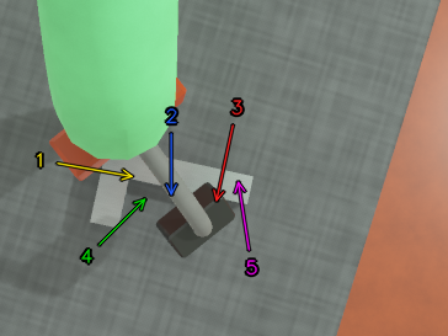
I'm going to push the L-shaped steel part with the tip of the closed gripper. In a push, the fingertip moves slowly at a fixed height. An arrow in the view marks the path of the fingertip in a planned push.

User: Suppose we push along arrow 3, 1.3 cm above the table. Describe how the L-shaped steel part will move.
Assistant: It slides, and turns clockwise by about 25° (seen from above).
